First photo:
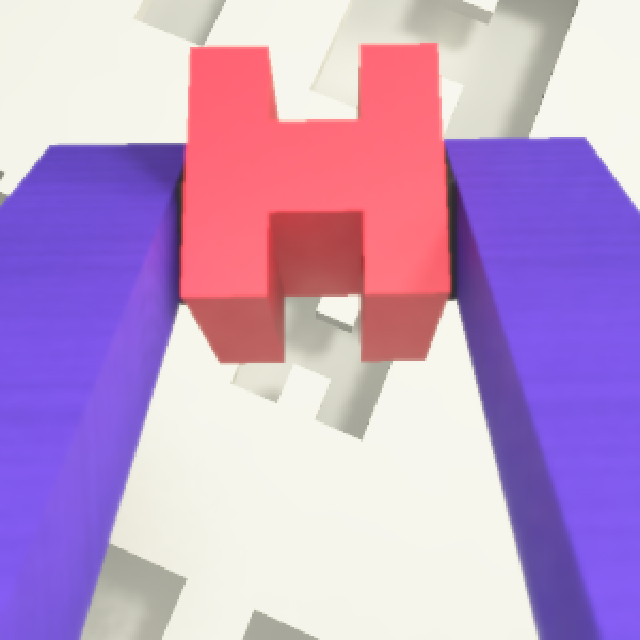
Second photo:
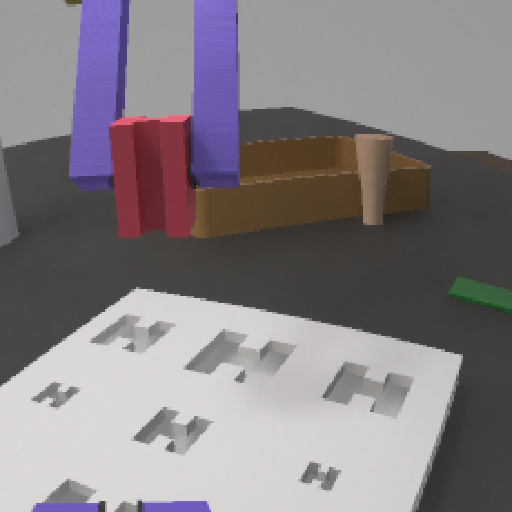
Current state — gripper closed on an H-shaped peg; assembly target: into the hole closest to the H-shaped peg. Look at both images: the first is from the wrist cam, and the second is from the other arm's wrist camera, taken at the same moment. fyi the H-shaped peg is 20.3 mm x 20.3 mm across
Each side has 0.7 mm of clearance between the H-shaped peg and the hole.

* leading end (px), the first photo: (321, 259)
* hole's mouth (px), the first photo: (323, 344)
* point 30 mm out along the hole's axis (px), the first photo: (329, 302)
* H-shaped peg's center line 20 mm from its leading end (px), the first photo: (318, 208)
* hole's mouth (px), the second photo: (172, 430)
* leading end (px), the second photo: (159, 227)
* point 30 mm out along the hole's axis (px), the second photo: (164, 358)
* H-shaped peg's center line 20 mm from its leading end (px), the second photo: (154, 163)
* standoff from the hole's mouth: 73.5 mm
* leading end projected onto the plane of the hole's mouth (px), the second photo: (181, 421)
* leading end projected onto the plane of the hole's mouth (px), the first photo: (308, 379)
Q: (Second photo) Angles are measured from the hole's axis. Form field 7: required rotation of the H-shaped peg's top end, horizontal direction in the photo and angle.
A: Left, 3°
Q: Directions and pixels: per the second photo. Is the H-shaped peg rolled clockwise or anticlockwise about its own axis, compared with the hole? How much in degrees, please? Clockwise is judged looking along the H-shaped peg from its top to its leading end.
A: 23° anticlockwise
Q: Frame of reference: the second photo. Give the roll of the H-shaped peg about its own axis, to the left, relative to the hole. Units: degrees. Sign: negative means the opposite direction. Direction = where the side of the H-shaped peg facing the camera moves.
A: -23
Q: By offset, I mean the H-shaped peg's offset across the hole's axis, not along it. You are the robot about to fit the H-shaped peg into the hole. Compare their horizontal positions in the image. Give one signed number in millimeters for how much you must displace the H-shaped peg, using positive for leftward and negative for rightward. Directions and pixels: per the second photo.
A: +3.4 mm
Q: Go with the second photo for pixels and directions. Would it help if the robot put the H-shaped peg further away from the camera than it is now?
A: No
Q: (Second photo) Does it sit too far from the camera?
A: Yes.
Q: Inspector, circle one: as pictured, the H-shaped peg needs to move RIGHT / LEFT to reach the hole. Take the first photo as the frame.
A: Right
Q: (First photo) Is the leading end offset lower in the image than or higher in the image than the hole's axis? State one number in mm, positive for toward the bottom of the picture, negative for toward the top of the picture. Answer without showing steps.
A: 5.2
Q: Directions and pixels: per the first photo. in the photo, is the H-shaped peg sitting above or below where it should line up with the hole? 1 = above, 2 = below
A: 2
